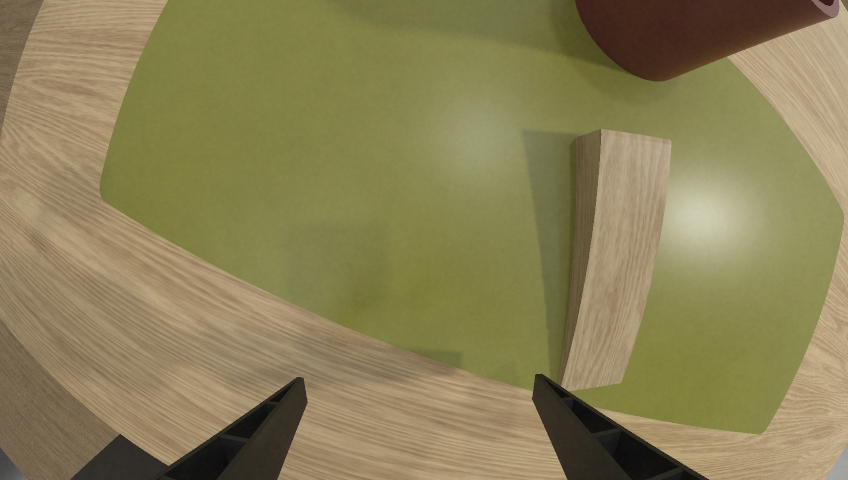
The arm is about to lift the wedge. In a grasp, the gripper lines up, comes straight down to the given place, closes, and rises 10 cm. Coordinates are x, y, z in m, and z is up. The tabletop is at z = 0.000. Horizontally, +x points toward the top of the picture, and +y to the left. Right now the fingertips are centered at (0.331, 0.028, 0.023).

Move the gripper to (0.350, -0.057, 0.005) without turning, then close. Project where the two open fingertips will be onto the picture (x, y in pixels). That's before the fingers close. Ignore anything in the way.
(528, 323) and (683, 306)

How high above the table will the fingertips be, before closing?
0.005 m

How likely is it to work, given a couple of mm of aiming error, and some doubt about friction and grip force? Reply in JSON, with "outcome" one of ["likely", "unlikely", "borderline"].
{"outcome": "likely"}
